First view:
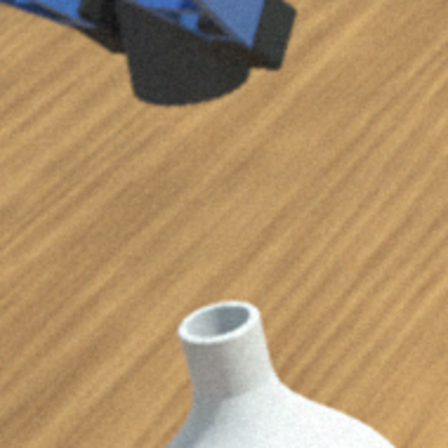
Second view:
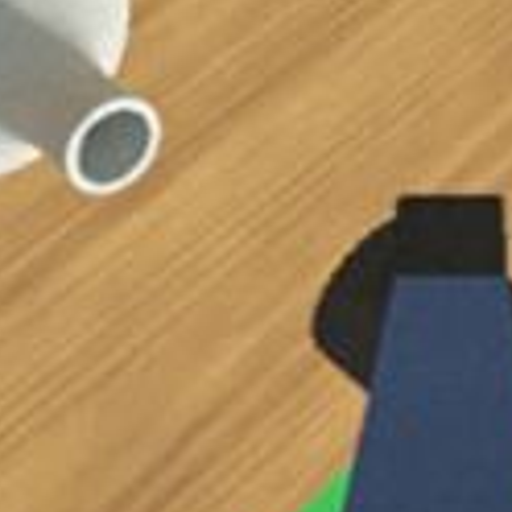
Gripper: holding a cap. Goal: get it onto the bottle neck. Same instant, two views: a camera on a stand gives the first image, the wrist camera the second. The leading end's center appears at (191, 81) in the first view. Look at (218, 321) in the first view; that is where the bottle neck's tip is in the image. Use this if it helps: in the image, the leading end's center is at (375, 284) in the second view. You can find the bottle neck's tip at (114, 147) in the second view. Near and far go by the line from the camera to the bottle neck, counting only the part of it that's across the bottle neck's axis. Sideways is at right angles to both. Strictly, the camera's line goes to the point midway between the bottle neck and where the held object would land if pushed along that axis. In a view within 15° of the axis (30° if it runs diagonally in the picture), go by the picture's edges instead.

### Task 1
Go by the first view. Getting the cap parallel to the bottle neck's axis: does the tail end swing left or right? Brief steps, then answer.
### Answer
Leading end at (191, 81)
10 mm back along its center line: (182, 30)
If it were straight, that would be at (179, 30)
The difference has a component of 3.2 px right
At about 5.64 px/mm, that's 3.2 / 5.64 = 0.6 mm
Its tail end leans asin(0.6 / 10) = 3° that way, so its leading end points left
=> left
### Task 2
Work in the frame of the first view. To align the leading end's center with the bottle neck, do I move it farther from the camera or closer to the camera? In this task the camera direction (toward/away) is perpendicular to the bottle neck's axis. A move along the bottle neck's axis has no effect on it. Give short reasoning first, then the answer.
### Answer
The first view: leading end at (191, 81), bottle neck at (218, 321)
The second view: leading end at (375, 284), bottle neck at (114, 147)
Let g be the gap along the axis, d the offset away from the first view's camera, and s the offset to the right in the first view
s ≈ 5.7 mm
In the first view it looks 42.8 mm out along the axis: 0.9 g + 0.44 d = 42.8
In the second view it looks -7.7 mm across the axis (down is positive): -0.95 d - 0.3 s = -7.7
Solving: g = 44.5 mm, d = 6.3 mm
=> closer
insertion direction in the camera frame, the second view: [-0.70, -0.51, 0.50]
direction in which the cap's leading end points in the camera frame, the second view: [-0.71, -0.55, 0.44]
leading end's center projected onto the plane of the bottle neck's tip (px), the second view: (164, 118)
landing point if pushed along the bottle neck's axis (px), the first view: (244, 299)
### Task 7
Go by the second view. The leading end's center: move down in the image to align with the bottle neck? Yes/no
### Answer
yes
